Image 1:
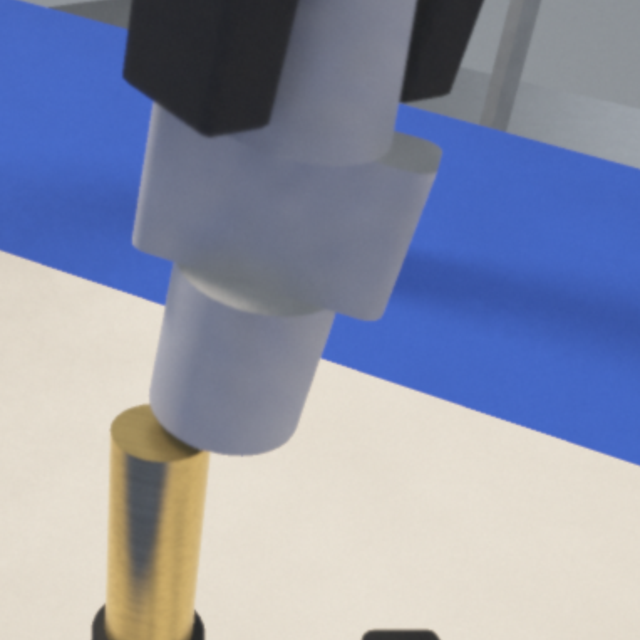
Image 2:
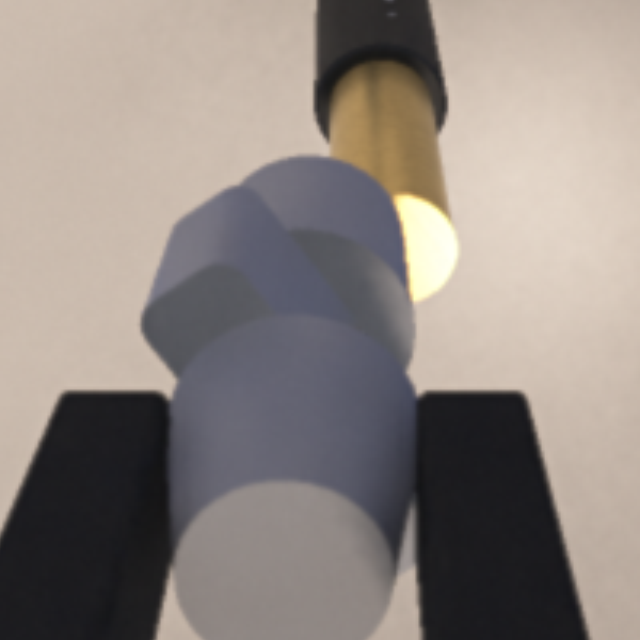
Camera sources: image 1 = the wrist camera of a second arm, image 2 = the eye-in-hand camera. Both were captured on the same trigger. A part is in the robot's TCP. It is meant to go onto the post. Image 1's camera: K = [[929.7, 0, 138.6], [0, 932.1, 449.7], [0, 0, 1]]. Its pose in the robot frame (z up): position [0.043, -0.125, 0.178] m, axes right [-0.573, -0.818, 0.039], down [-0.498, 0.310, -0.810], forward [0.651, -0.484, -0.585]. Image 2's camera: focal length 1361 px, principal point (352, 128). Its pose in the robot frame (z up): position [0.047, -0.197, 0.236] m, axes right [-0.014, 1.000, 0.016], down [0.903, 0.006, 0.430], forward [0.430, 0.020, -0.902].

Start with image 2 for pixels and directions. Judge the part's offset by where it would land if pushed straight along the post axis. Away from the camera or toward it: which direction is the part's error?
Toward the camera.

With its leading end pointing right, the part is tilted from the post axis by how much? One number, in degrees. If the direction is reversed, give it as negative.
1

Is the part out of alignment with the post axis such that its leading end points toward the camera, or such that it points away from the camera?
Away

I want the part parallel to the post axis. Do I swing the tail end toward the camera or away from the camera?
Away
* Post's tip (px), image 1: (161, 431)
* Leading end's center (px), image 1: (223, 405)
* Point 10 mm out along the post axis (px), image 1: (165, 367)
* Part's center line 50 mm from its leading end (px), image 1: (322, 27)
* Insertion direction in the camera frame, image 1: [-0.04, 0.81, 0.58]
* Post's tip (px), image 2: (393, 251)
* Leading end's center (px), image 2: (310, 245)
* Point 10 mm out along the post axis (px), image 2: (397, 300)
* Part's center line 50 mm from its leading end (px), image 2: (290, 500)
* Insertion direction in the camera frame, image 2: [-0.02, -0.43, 0.90]
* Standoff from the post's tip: 2 mm
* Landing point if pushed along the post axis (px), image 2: (310, 236)
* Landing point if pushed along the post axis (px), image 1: (222, 417)

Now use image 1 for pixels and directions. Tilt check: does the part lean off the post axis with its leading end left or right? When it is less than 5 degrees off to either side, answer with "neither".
Left

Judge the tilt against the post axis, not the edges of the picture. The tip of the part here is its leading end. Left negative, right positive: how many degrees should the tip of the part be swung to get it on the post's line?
6°
